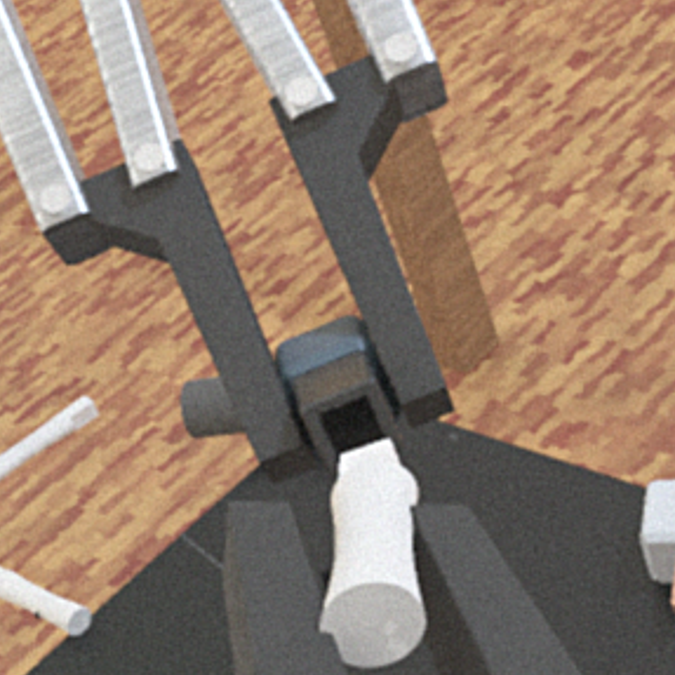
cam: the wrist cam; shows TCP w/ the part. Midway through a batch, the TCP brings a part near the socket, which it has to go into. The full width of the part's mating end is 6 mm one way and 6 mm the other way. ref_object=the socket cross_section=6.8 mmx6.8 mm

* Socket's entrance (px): (352, 428)
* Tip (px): (374, 469)
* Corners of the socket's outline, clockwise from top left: (317, 415), (366, 395), (387, 441), (337, 461)
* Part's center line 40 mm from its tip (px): (372, 589)
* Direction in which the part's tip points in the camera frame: [0.19, -0.13, 0.97]
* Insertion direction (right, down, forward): [0.05, -0.23, 0.97]
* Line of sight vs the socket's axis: 22°
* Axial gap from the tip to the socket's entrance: 0.021 m
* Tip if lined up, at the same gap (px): (373, 493)
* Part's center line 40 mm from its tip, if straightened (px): (430, 630)
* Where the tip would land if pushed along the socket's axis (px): (353, 407)
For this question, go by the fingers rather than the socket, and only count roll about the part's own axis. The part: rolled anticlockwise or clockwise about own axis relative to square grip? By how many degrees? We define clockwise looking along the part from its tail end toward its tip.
Anticlockwise, 24°
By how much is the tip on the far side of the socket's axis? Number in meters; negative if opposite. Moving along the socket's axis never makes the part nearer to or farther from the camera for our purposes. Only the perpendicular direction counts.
-0.003
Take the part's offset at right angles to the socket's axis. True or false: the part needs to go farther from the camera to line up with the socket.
True
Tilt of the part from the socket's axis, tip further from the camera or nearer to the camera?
Further
